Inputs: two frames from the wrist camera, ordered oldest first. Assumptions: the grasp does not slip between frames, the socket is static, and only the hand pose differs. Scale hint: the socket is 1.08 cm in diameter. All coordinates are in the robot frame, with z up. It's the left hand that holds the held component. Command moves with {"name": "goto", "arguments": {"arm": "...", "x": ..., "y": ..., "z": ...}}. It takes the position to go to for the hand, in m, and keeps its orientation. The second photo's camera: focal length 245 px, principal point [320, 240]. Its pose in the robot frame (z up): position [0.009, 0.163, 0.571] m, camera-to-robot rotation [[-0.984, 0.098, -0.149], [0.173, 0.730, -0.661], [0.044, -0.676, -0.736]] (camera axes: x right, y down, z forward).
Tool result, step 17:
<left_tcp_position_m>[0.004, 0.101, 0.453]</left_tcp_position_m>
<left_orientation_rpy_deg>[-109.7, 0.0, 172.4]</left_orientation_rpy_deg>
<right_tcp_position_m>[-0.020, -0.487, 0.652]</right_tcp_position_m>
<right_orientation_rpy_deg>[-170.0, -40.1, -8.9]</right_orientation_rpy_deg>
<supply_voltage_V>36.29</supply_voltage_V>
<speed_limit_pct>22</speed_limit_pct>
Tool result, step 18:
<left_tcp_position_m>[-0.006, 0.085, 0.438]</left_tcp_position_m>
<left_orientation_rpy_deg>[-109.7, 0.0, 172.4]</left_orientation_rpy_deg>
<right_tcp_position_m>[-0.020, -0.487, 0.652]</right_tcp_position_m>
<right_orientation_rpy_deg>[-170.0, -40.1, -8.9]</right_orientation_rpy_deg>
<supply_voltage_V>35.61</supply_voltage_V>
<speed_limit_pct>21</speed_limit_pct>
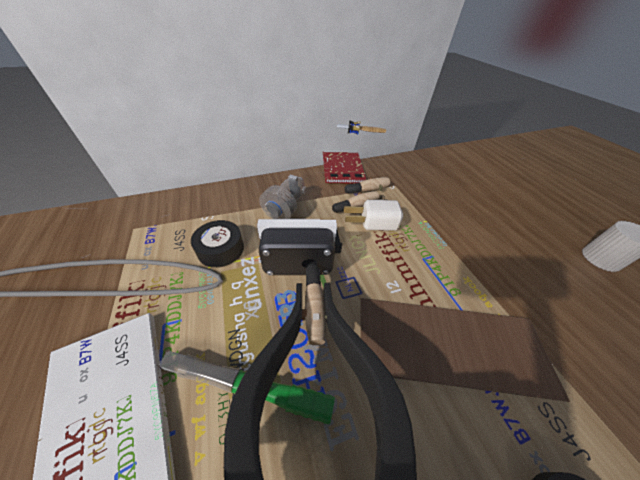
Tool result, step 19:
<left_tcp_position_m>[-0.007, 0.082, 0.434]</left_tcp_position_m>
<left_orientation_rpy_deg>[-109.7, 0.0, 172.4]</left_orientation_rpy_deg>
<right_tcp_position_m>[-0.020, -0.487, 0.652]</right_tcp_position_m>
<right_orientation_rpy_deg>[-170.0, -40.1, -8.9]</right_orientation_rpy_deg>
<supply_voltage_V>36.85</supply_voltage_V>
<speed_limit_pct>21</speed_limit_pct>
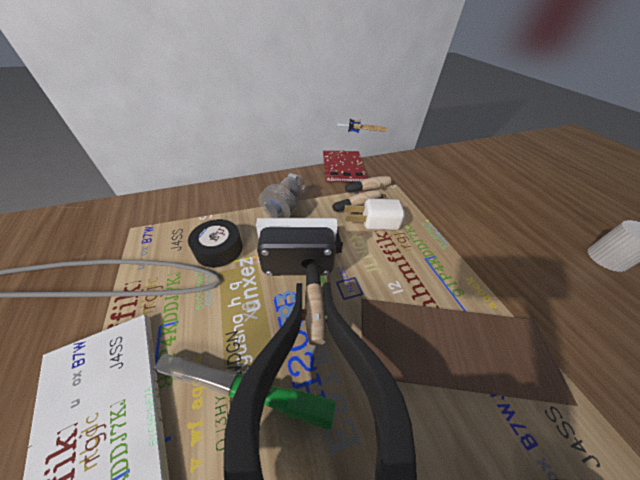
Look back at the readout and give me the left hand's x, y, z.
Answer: [-0.007, 0.082, 0.434]
